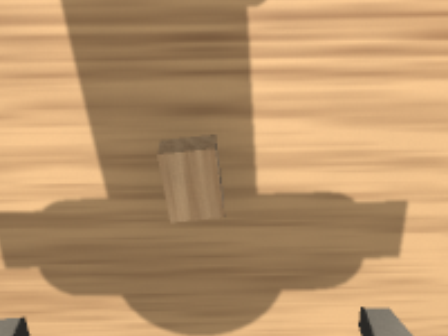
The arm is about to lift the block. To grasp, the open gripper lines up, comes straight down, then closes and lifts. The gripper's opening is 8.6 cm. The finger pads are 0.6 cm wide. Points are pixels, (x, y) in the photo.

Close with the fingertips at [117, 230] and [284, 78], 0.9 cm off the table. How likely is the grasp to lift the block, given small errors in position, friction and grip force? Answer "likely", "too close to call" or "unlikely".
too close to call
